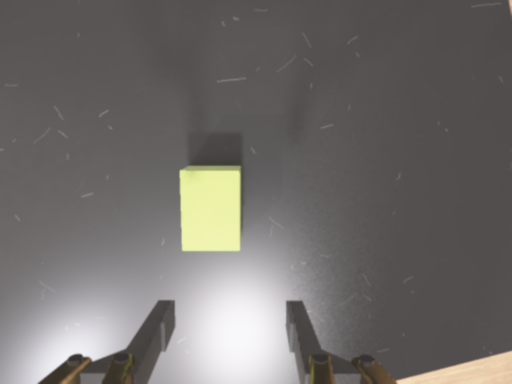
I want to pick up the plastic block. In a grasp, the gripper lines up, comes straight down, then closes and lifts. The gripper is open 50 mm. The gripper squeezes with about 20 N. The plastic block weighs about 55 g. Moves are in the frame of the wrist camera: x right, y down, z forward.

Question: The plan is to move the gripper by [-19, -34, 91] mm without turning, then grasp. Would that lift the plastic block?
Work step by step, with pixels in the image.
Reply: Open fingertips: [176, 222] and [248, 222]
Their height above the table: 14 mm
Way in: clear.
The fingers overlap it by 17 mm from their tips.
Width at the pads: 36 mm
Once gripped, the pads press on it head-on.
Weight: about 55 g
Center of mass: [212, 206], 12 mm horizontally from the middle of where it's gripped
The pads can hold that.
Answer: Yes
